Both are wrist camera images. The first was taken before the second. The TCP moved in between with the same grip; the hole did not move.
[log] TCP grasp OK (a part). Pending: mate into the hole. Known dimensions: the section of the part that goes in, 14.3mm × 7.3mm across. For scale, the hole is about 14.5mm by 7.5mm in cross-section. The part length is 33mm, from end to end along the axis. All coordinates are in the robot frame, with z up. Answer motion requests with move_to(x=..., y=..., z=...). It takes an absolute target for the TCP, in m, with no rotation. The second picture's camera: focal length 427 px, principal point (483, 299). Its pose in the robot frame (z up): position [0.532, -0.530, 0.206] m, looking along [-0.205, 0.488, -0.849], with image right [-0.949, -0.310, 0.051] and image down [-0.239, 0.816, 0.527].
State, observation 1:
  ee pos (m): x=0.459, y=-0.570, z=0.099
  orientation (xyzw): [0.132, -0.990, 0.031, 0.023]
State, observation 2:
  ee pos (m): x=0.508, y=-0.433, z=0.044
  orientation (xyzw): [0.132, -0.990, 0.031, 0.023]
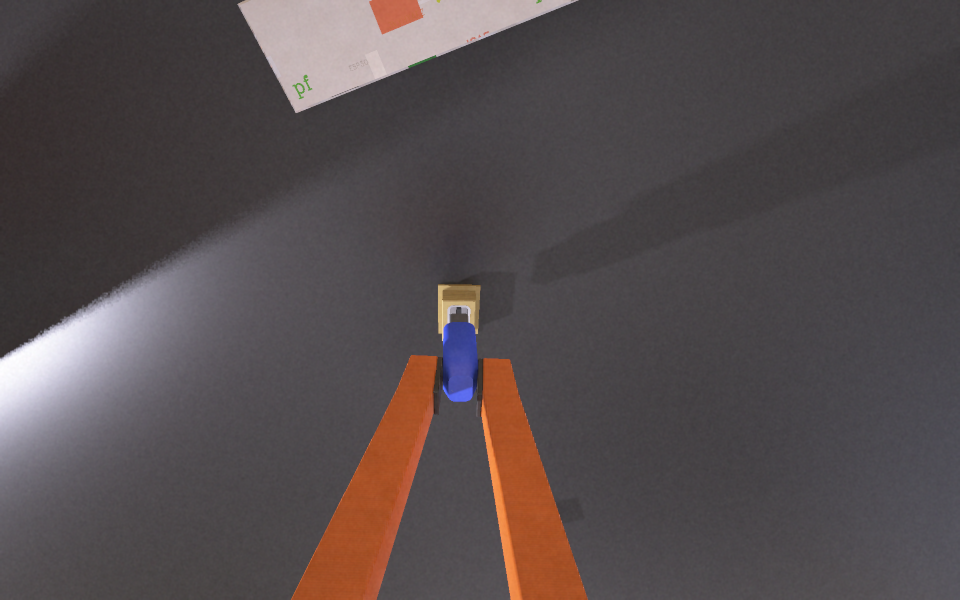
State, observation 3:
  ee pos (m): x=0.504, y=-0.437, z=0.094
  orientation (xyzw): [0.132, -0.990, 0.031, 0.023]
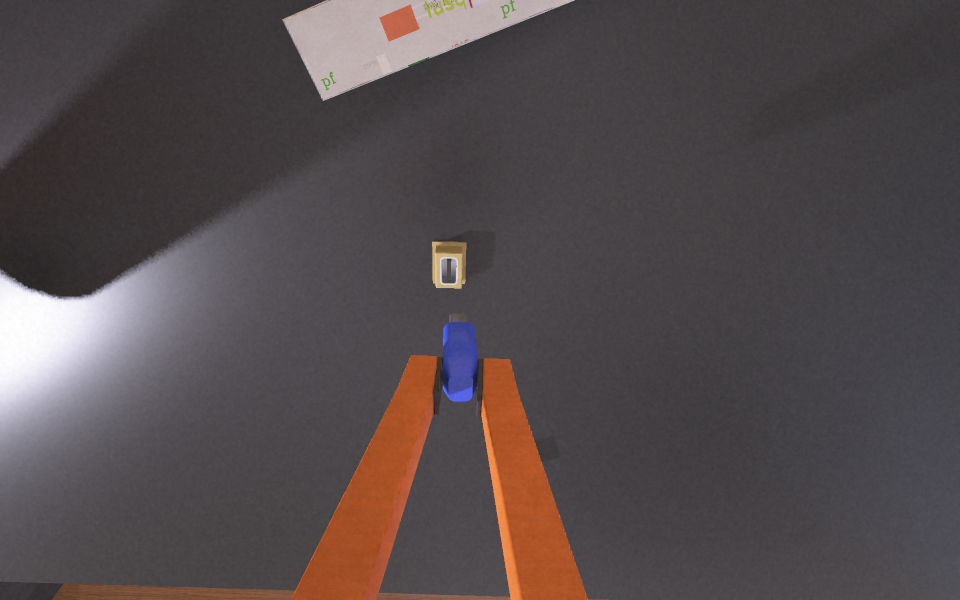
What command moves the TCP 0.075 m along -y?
move_to(x=0.504, y=-0.512, z=0.094)
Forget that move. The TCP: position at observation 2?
x=0.508, y=-0.433, z=0.044
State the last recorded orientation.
[0.132, -0.990, 0.031, 0.023]
